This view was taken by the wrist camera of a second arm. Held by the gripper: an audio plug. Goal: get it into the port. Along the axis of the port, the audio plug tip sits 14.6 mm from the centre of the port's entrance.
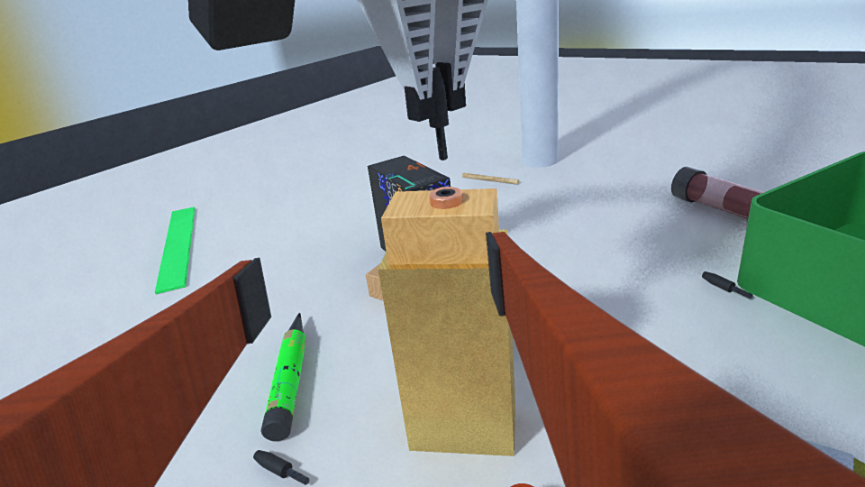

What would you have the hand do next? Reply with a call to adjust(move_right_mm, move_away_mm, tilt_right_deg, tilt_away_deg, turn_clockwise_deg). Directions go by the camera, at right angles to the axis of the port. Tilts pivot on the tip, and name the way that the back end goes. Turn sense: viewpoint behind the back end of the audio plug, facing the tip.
adjust(-0.5, 0.9, 1, 1, 0)
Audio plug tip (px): [443, 159]
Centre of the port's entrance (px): [445, 192]
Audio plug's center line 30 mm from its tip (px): [434, 82]
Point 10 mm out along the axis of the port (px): [443, 169]
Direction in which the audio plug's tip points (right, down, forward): [0.12, 0.87, 0.47]
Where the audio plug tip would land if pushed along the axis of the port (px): [446, 193]
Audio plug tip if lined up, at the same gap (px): [442, 158]
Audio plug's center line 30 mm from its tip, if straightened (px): [436, 82]
